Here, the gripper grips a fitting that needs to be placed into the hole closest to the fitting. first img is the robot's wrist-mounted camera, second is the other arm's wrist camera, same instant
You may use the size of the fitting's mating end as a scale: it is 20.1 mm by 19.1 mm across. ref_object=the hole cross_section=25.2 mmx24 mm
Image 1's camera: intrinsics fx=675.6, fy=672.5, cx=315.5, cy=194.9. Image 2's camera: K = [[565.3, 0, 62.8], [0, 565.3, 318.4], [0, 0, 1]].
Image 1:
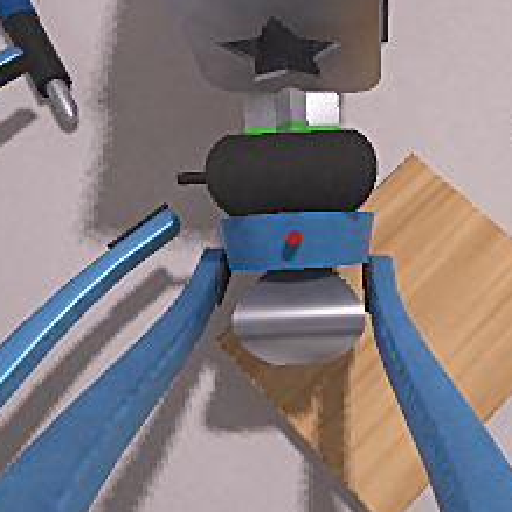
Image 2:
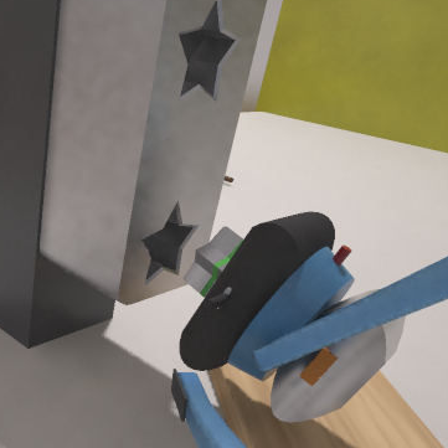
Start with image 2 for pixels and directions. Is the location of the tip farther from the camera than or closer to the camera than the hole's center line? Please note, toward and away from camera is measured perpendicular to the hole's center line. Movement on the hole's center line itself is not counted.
farther

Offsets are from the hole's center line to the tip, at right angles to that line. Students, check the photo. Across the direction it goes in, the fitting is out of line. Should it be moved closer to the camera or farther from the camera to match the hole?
Closer

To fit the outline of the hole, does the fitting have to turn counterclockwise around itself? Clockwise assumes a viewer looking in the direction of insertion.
yes

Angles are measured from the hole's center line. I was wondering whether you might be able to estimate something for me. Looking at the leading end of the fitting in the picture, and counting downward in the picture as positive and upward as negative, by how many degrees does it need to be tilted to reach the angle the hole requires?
+14°

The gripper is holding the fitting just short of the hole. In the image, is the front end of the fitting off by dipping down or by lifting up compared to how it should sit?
up

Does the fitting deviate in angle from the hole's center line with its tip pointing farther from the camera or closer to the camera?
closer

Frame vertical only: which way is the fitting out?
Toward the top

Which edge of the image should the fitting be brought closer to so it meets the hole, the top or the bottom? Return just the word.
bottom
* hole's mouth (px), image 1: (281, 54)
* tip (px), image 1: (291, 97)
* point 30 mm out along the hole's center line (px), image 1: (270, 175)
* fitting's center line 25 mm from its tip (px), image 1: (296, 210)
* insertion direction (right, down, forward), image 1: [0.06, -0.93, 0.36]
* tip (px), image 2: (206, 253)
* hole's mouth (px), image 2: (168, 246)
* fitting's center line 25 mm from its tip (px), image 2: (272, 305)
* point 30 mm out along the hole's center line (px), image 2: (251, 282)
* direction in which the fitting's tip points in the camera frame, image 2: [-0.65, -0.64, 0.41]
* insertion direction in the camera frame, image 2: [-0.65, -0.42, 0.63]
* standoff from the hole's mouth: 11.7 mm
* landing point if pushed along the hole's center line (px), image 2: (176, 240)
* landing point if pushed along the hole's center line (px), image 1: (295, 51)
